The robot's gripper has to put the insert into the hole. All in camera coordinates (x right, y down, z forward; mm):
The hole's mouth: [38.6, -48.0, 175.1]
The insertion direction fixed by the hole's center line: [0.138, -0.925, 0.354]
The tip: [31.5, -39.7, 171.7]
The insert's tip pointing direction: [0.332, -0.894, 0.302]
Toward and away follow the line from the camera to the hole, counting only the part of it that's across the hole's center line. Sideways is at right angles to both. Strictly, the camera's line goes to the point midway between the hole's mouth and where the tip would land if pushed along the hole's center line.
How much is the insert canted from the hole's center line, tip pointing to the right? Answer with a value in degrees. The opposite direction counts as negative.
+12

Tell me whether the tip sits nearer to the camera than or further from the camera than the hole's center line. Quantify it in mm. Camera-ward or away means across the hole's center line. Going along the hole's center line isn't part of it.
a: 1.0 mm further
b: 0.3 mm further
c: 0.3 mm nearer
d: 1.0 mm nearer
d

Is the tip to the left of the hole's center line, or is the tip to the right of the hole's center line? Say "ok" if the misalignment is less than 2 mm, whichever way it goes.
Left
